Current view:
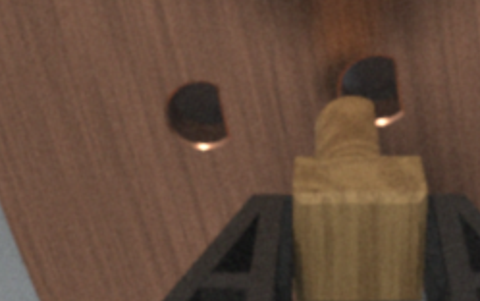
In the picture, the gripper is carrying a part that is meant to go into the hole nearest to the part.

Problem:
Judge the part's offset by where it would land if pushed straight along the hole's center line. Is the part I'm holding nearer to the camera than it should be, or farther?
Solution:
It's farther than it should be.
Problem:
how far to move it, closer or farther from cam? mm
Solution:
closer, 3 mm
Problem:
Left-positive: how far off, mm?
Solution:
4 mm
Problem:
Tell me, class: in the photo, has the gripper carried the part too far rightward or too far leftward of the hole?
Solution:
It has carried it too far leftward.
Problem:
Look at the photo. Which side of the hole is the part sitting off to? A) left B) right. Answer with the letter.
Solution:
A
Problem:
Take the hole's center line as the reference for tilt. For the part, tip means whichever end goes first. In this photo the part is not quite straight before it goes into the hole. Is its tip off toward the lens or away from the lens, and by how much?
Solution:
Away from the lens, 4°
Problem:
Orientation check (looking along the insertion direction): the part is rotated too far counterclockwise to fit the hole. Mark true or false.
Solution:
False
